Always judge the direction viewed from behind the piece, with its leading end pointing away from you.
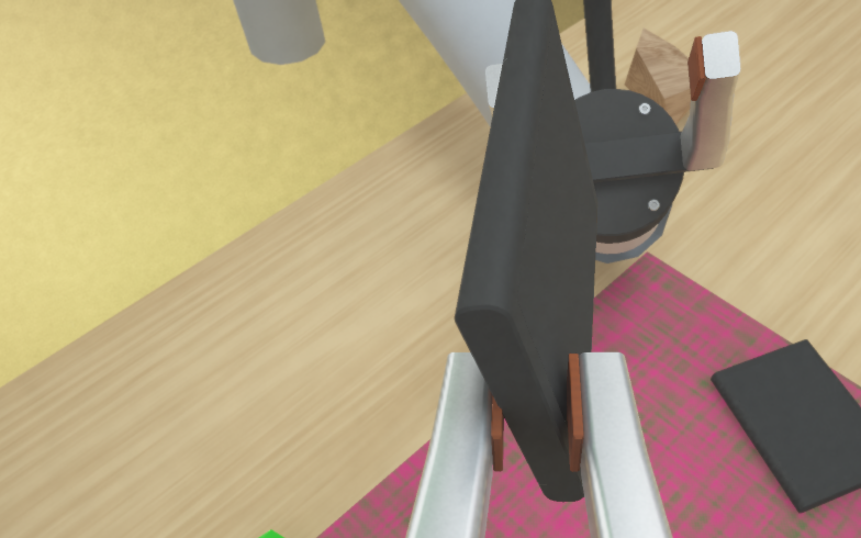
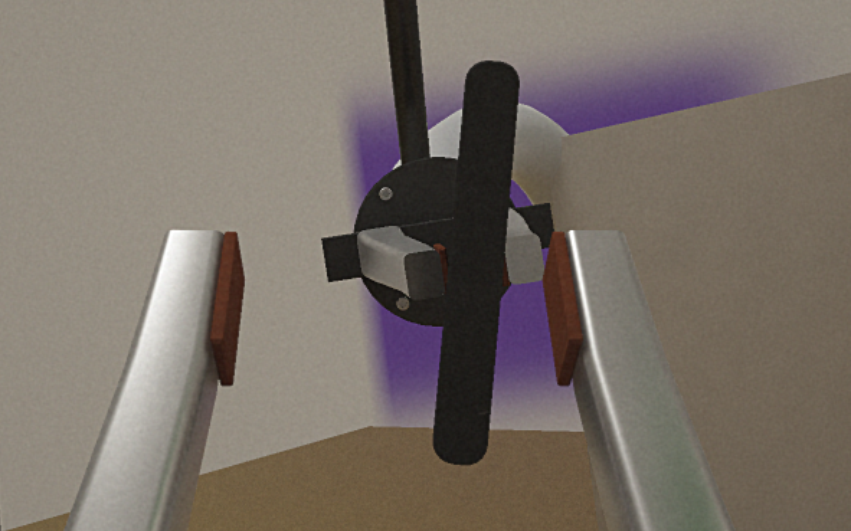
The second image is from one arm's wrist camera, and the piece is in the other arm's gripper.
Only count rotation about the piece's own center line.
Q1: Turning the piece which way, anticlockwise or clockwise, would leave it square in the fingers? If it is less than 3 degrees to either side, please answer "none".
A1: clockwise
